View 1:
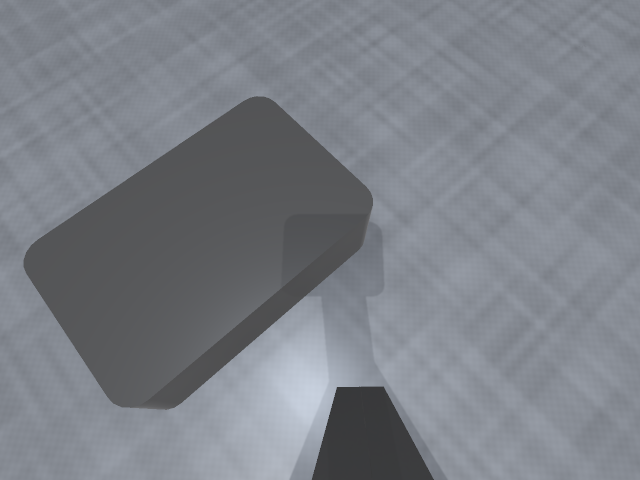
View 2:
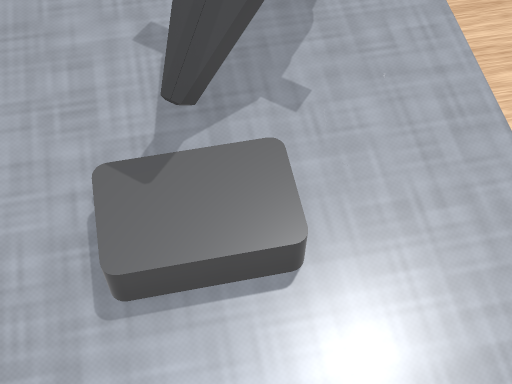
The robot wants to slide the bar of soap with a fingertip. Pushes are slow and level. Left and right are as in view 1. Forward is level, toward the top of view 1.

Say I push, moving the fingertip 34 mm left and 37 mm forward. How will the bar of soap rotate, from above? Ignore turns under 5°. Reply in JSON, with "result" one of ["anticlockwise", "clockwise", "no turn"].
{"result": "no turn"}
